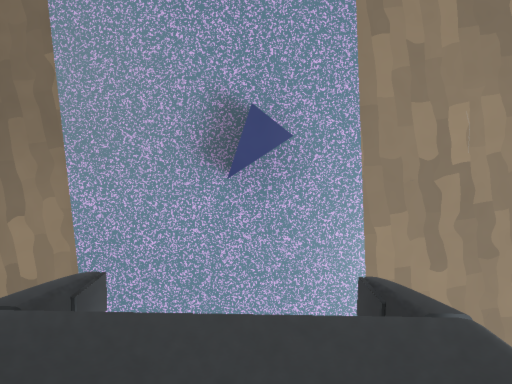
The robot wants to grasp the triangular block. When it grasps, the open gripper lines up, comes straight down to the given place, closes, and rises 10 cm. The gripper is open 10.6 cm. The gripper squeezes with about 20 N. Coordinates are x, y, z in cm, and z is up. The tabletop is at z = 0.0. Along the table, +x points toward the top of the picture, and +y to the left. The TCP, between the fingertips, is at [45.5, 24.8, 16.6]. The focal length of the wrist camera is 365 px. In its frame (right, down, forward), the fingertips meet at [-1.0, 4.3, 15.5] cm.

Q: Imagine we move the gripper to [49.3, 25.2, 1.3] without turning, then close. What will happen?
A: It's held firmly, and lifts cleanly.

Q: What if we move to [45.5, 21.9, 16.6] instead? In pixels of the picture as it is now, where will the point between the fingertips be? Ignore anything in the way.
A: [300, 293]

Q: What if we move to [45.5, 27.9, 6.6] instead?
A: [195, 240]

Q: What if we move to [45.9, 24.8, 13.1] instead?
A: [236, 260]
